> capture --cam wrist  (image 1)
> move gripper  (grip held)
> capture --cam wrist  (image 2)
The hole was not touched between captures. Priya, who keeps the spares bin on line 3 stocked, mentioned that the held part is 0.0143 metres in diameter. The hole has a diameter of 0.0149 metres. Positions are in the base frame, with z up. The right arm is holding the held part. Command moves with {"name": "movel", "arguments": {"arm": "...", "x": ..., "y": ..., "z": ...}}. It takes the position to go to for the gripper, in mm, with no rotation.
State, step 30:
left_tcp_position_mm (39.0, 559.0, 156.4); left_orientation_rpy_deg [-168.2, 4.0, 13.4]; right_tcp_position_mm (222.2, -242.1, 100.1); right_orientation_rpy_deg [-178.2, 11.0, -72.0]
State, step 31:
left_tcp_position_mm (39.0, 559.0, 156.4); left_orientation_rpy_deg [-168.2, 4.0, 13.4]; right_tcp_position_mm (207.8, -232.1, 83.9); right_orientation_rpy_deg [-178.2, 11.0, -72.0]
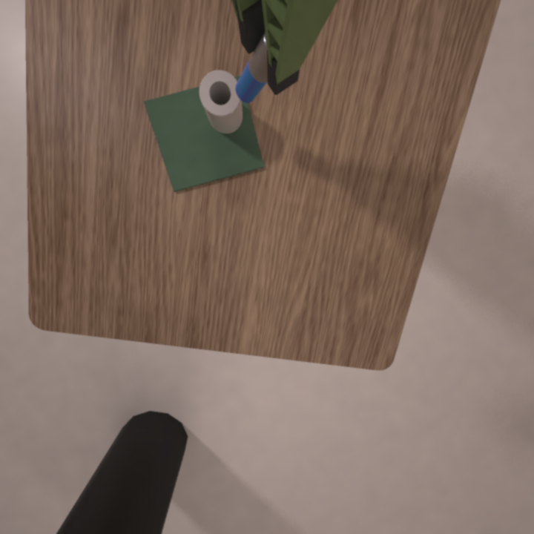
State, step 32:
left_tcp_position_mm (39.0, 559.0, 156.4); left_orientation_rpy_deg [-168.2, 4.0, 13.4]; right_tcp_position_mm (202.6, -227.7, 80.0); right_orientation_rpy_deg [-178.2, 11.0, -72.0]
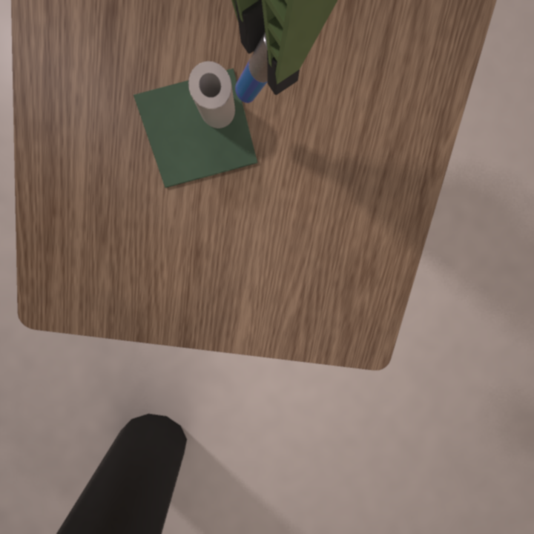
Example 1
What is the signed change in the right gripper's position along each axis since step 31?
(-5.2, 4.4, -3.9)

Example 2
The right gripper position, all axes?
(202.6, -227.7, 80.0)
